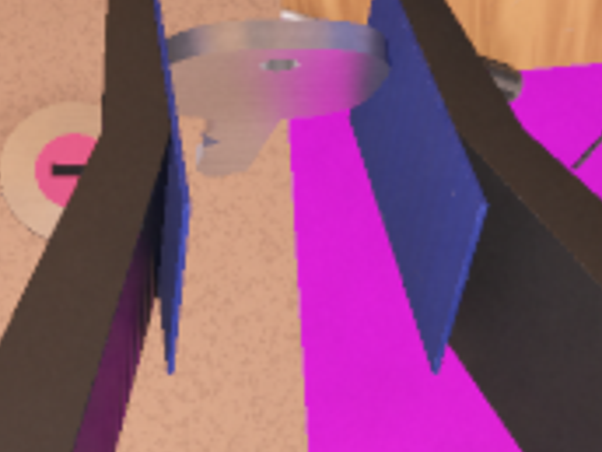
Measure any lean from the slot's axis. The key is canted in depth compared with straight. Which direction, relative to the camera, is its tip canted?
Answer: Away from the camera
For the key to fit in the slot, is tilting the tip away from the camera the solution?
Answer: No
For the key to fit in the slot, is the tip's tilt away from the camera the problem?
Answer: Yes
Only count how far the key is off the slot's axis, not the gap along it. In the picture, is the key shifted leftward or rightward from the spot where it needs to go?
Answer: It's shifted rightward.
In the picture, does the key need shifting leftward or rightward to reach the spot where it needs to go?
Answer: It needs shifting leftward.
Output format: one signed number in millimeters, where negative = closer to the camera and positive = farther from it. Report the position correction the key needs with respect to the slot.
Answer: 11.4
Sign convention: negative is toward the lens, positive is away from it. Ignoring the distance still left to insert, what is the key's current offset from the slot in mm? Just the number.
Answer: -11.4
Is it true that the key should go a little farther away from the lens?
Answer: Yes
